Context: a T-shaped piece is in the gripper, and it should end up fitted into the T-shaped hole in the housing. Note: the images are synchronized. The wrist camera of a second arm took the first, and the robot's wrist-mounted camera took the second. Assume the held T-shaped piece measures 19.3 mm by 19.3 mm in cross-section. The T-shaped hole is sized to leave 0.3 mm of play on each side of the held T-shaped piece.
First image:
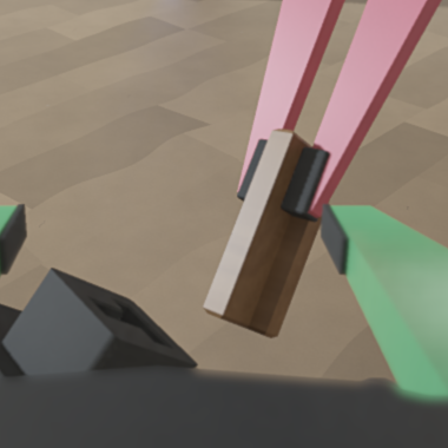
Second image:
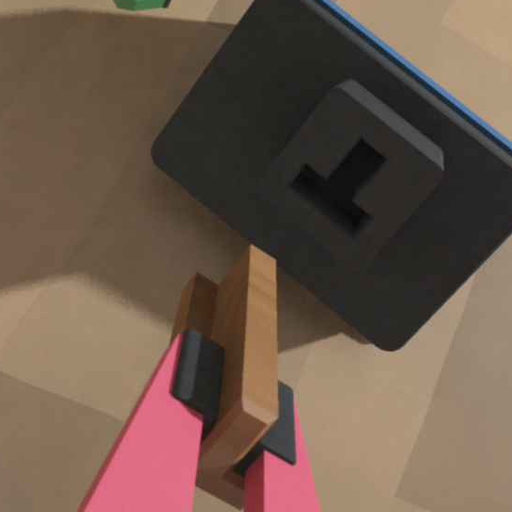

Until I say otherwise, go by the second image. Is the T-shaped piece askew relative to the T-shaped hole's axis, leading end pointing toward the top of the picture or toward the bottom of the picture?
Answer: Up
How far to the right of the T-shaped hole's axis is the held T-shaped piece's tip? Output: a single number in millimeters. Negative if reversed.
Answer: -23.3
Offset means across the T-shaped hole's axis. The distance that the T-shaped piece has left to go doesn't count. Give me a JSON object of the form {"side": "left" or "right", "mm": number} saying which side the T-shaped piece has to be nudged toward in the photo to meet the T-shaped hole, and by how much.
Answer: {"side": "right", "mm": 23.3}
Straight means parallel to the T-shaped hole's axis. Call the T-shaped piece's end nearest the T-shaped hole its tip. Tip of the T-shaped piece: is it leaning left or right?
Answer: Left.
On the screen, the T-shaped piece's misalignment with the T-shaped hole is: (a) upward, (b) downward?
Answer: (b) downward
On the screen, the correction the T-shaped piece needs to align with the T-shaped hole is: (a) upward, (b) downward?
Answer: (a) upward
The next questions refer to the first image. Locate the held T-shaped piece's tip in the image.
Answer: x=230, y=322
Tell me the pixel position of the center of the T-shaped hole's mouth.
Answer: x=124, y=316
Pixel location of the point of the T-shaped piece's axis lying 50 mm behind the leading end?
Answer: x=295, y=156
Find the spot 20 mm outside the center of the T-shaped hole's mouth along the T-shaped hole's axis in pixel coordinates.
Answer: x=169, y=250
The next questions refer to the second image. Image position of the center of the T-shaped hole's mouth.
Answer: x=346, y=181
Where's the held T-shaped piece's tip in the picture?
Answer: x=239, y=279
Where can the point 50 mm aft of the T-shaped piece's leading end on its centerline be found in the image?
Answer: x=226, y=432
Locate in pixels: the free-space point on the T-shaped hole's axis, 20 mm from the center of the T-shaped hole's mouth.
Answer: x=334, y=203
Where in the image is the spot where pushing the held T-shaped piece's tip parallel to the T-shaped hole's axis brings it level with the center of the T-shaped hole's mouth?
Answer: x=251, y=263
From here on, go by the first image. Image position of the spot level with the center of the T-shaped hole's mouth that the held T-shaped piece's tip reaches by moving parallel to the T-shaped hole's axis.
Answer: x=209, y=354
